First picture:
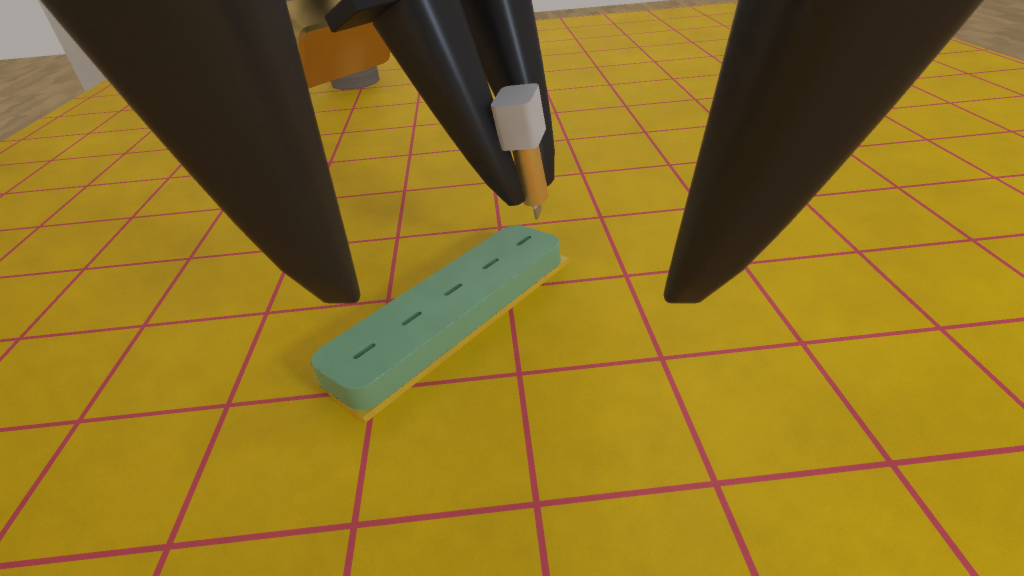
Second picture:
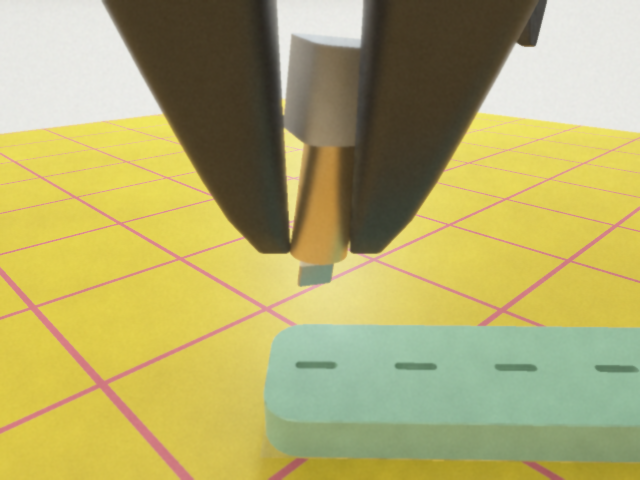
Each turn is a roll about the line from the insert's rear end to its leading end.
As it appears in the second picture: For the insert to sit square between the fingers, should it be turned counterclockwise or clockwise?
Clockwise

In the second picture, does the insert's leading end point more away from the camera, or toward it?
Away

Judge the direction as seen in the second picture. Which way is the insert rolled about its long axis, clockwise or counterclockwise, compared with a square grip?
Counterclockwise

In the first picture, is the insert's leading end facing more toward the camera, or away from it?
Away
